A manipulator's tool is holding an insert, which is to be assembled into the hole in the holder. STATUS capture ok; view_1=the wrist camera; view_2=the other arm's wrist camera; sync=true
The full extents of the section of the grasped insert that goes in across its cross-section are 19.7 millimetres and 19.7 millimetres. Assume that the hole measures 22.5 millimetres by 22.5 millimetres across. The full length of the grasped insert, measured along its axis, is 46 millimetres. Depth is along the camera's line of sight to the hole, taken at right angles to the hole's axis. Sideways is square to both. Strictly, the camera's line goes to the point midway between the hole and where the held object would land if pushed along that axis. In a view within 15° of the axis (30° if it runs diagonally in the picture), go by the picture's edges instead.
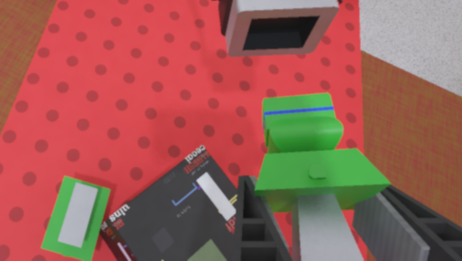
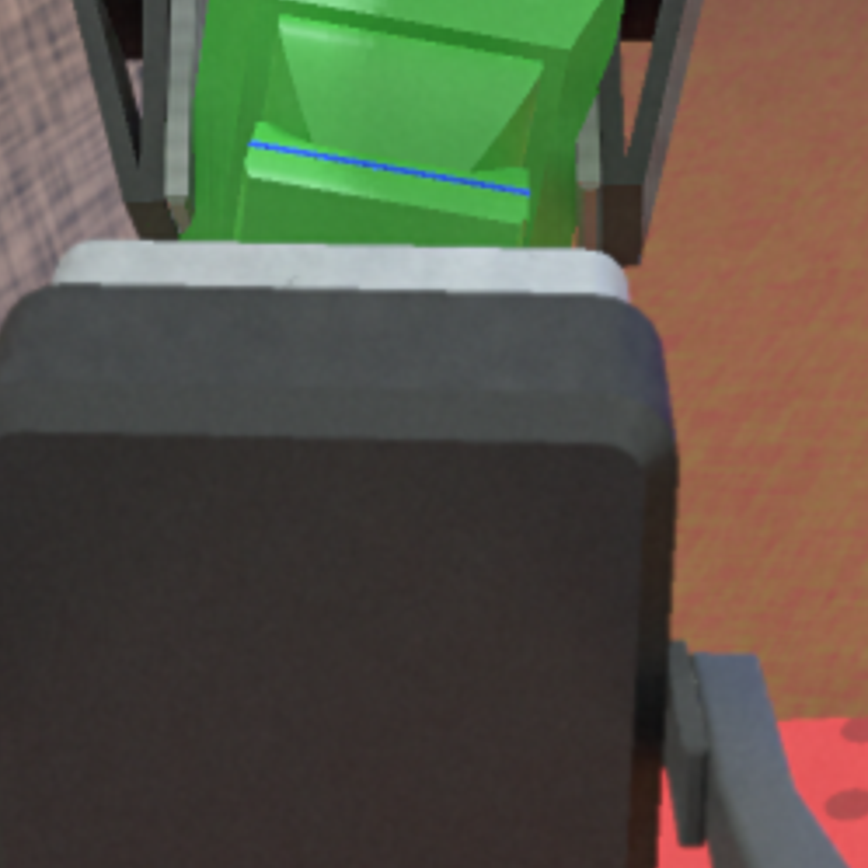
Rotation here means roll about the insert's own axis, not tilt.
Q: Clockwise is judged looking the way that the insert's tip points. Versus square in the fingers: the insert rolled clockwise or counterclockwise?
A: Counterclockwise

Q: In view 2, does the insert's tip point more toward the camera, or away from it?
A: Toward

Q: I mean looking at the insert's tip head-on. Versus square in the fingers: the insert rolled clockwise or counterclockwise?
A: Clockwise
